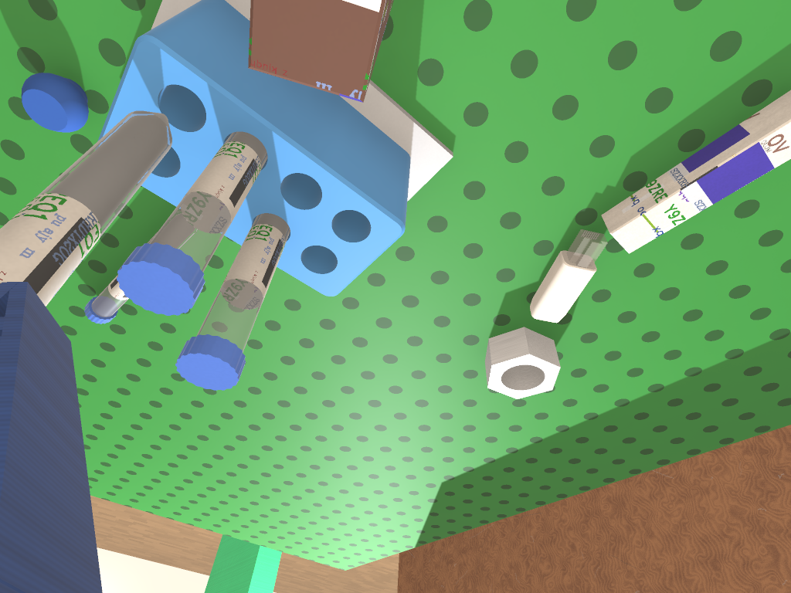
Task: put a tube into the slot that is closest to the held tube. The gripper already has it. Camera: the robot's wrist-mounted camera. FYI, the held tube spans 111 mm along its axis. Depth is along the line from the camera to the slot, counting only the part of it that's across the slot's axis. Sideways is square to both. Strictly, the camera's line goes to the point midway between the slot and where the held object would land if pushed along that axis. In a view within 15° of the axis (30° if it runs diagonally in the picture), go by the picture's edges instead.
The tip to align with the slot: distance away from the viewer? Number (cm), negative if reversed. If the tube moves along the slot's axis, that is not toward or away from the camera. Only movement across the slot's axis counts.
-0.6
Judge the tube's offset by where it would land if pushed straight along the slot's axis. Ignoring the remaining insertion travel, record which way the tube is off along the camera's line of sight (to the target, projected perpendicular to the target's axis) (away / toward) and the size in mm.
Away, 6 mm
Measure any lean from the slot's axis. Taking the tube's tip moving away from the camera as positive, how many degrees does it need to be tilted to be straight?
-5.9°
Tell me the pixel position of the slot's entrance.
(182, 109)
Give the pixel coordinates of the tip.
(162, 118)
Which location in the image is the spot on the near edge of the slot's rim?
(196, 95)
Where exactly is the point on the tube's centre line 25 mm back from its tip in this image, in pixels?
(127, 156)
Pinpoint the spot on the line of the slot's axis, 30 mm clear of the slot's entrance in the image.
(131, 158)
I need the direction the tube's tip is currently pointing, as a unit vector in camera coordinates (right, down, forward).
[-0.04, -0.67, 0.74]
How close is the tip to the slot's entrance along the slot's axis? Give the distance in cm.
0.2 cm
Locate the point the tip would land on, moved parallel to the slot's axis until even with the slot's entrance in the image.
(164, 116)
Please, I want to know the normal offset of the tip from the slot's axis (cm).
0.7
